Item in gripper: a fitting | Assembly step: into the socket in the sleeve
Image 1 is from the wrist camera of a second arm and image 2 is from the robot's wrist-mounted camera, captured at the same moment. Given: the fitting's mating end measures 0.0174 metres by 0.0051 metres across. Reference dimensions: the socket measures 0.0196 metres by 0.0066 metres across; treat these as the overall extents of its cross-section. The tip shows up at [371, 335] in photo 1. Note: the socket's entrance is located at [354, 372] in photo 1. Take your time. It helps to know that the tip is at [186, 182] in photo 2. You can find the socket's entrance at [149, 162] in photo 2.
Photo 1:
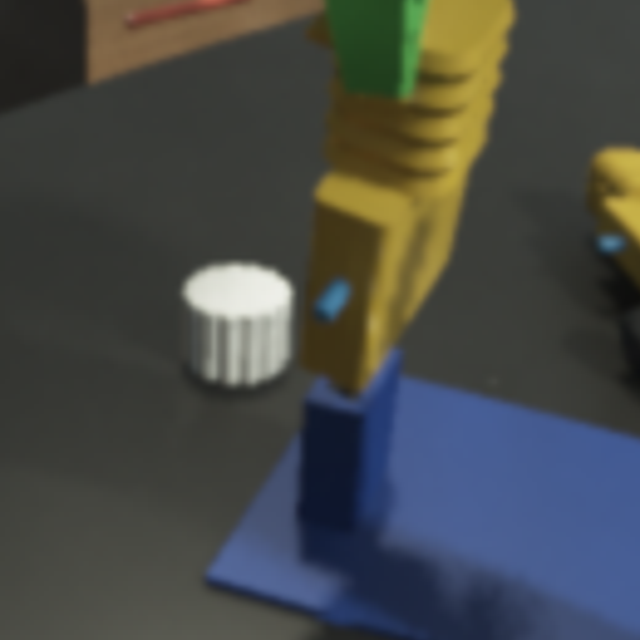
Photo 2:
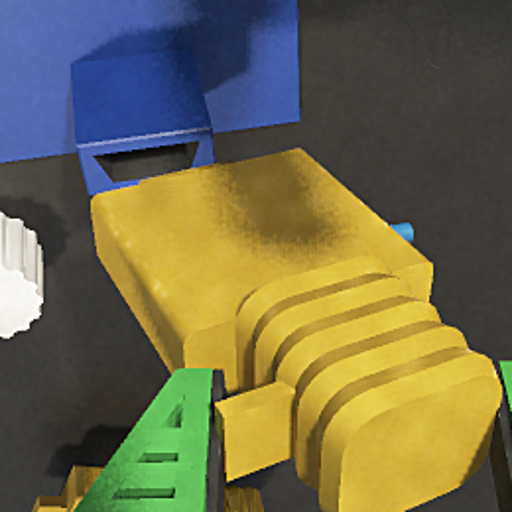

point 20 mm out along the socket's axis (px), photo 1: [363, 280]
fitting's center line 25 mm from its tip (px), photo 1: [388, 236]
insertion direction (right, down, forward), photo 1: [-0.06, 0.73, 0.68]
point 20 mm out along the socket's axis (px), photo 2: [160, 233]
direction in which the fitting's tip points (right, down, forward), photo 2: [-0.47, -0.56, 0.68]
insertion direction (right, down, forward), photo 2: [-0.21, -0.72, 0.66]
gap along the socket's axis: 12.4 mm
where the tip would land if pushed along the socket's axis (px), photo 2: [178, 140]
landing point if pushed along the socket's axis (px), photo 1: [365, 393]

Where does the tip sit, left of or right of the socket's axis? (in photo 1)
right

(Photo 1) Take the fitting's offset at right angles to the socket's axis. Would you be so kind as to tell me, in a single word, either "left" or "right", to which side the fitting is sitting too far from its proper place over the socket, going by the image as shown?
right

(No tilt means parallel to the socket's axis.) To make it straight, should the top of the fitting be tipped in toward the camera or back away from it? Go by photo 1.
It should be tipped 18 degrees back away from the camera.

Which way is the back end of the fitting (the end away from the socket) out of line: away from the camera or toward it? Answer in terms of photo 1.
Toward it

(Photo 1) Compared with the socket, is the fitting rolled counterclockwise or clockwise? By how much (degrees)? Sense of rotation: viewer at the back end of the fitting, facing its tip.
clockwise, 5°

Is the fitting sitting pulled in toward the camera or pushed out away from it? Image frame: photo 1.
Pulled in toward the camera, 6.6 mm.

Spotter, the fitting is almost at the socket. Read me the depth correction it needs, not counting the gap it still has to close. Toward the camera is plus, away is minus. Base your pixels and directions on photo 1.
-6.6 mm

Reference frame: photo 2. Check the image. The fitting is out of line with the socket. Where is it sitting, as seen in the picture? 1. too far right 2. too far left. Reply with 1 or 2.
1

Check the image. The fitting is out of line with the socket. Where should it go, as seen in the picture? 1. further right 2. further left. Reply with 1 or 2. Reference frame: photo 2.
2
